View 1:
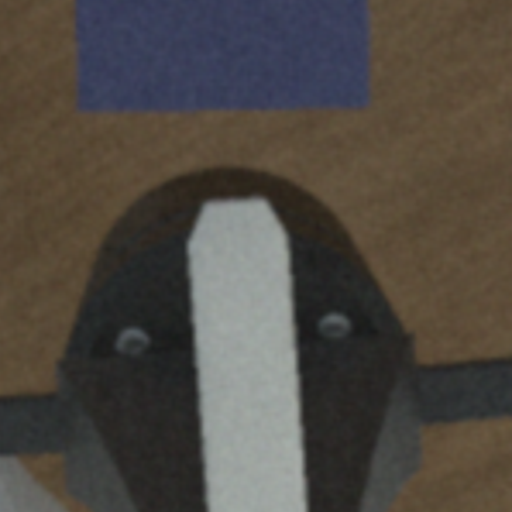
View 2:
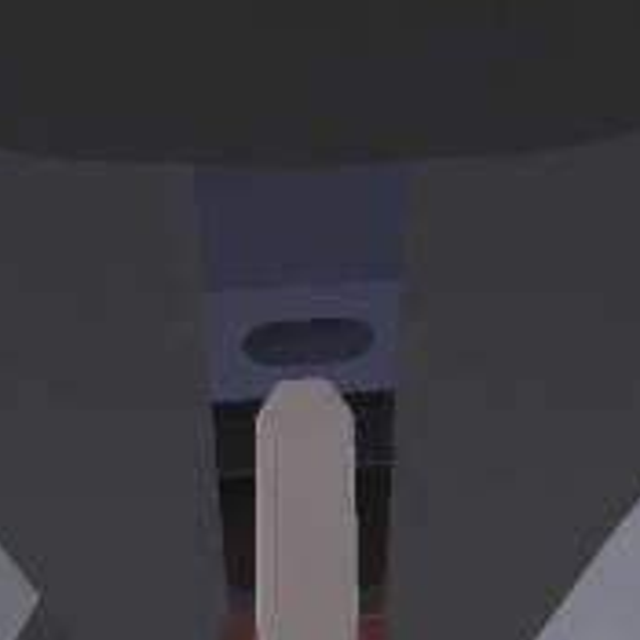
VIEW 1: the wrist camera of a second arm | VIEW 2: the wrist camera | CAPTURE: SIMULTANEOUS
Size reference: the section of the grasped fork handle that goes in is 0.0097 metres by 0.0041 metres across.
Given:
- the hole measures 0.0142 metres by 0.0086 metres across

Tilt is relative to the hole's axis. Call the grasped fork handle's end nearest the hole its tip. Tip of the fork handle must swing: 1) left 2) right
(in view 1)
2
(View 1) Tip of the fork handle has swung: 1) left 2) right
1
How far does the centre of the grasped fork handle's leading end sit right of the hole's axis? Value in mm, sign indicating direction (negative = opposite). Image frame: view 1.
1
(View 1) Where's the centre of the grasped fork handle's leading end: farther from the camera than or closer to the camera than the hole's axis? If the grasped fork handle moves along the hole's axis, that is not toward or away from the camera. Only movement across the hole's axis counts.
farther
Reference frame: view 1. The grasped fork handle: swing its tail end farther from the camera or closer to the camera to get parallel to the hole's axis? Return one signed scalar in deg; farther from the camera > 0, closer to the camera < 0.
-1
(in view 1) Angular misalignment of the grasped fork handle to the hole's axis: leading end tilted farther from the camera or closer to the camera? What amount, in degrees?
1° closer
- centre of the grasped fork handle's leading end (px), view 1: (235,201)
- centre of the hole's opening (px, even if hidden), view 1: (223,102)
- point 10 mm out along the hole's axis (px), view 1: (225,207)
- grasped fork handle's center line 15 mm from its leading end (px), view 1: (245,348)
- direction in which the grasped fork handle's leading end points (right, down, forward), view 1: [-0.07, -1.00, 0.02]
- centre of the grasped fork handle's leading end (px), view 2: (304,386)
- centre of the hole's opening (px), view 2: (308,342)
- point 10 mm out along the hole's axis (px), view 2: (314,419)
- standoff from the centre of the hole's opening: 10 mm
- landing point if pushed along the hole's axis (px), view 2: (297,305)
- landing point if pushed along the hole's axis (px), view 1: (233,98)
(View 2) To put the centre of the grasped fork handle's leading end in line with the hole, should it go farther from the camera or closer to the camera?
farther
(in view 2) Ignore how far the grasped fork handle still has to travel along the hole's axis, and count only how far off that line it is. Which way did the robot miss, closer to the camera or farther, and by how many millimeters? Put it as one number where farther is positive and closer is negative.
-7 mm
